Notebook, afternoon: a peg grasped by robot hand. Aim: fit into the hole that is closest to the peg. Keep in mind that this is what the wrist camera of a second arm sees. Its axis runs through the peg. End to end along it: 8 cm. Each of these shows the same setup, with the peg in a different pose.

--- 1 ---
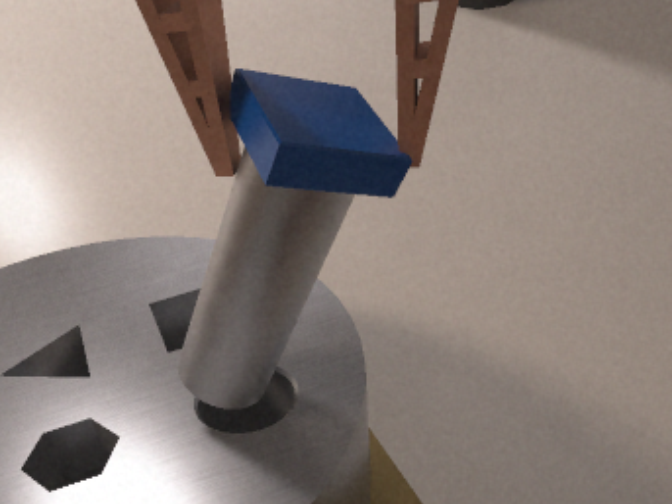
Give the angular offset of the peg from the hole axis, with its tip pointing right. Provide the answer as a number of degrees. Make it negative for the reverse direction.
-24
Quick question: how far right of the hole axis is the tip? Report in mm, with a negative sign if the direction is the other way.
-5
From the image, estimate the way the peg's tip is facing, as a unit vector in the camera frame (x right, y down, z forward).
[-0.27, 0.66, 0.70]
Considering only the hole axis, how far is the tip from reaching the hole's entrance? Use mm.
8 mm

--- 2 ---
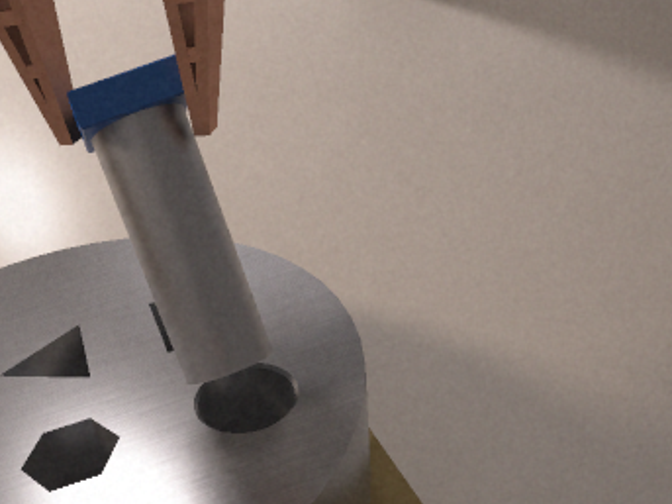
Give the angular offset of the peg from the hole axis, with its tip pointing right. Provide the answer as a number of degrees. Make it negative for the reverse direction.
9
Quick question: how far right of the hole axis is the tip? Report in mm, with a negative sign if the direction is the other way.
-3
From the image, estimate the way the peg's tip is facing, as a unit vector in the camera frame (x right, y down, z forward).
[0.35, 0.92, 0.18]
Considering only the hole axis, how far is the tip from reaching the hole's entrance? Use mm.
9 mm
